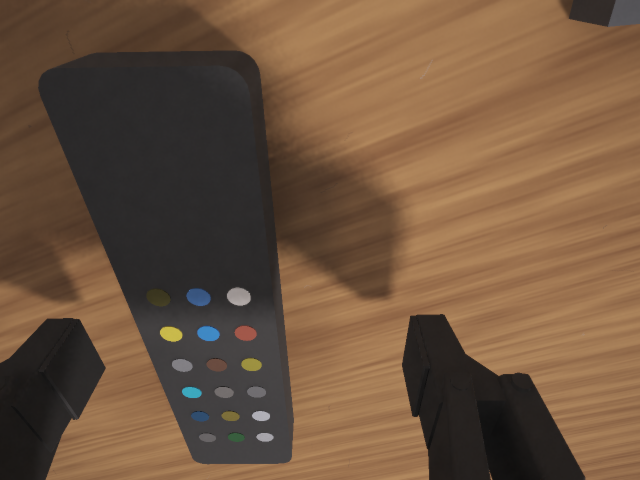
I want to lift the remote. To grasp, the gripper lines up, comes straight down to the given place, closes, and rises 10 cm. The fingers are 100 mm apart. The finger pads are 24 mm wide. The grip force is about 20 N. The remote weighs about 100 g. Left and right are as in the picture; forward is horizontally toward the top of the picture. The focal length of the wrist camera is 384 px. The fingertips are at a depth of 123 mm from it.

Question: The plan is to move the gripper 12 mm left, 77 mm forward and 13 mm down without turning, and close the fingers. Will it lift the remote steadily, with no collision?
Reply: Yes.
